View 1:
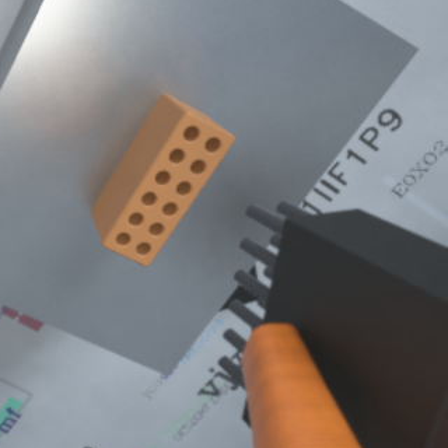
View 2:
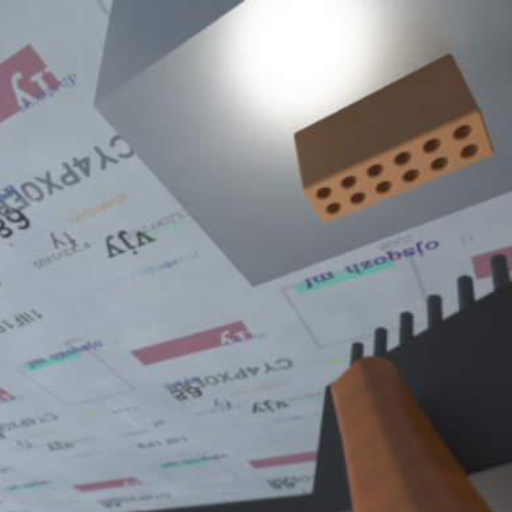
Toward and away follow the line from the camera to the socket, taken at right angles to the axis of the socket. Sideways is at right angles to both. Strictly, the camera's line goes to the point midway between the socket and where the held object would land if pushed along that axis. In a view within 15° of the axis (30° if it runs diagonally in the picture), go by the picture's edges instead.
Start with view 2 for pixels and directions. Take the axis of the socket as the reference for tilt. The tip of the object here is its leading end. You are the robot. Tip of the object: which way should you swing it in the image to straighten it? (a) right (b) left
b
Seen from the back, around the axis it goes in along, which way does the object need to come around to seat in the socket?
Clockwise
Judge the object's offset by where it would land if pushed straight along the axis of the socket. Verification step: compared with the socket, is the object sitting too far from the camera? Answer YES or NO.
NO
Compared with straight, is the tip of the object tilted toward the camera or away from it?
The tip is tilted 14° away from the camera.
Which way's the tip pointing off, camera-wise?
Away from the camera.
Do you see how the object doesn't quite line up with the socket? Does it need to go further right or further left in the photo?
It needs to go further right.
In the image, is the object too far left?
Yes
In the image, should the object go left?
No
